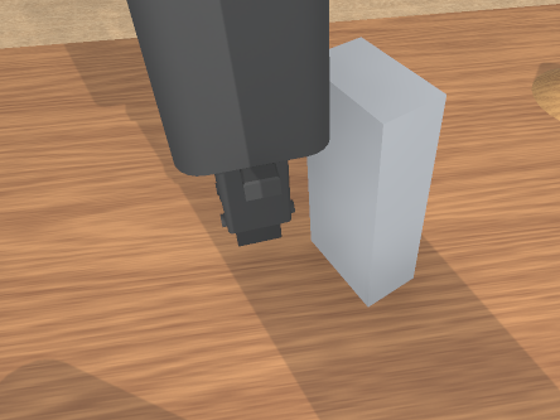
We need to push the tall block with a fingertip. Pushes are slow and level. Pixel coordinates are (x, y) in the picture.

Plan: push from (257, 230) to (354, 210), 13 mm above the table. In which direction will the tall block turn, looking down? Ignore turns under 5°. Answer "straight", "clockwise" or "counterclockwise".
clockwise
